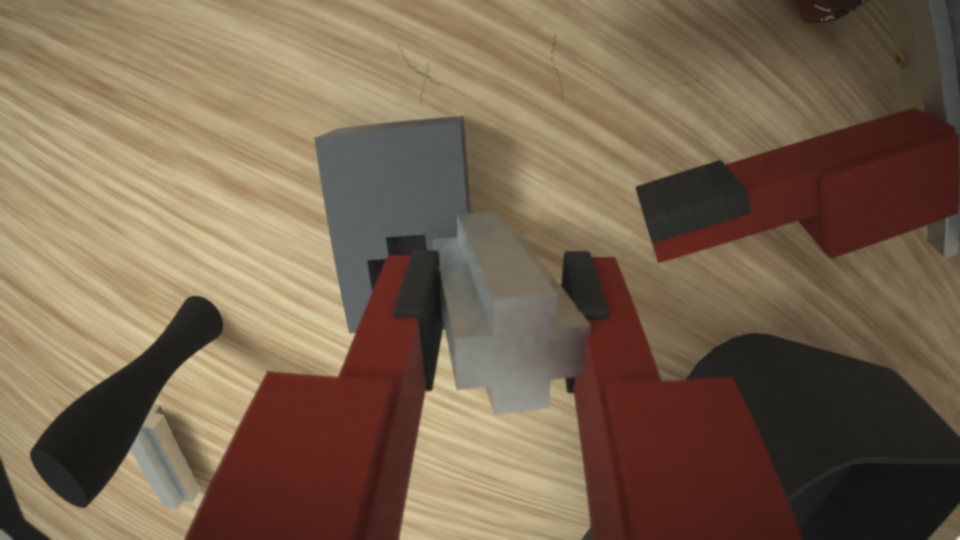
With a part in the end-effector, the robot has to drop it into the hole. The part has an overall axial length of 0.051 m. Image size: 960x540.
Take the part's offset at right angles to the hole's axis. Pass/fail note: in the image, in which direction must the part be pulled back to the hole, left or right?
Left
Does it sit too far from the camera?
No.
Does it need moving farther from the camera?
Yes.
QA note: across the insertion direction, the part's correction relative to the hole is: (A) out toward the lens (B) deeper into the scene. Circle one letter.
B
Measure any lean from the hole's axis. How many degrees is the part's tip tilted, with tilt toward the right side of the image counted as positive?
-9°
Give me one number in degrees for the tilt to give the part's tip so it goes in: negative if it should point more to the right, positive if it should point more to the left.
-9°
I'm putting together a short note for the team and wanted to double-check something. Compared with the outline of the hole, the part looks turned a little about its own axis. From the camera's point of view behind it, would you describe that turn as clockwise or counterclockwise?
Clockwise
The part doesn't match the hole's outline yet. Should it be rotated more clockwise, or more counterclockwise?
It should be rotated more counterclockwise.
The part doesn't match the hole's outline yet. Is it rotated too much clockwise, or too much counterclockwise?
It's rotated too much clockwise.
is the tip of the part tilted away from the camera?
yes
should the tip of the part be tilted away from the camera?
no
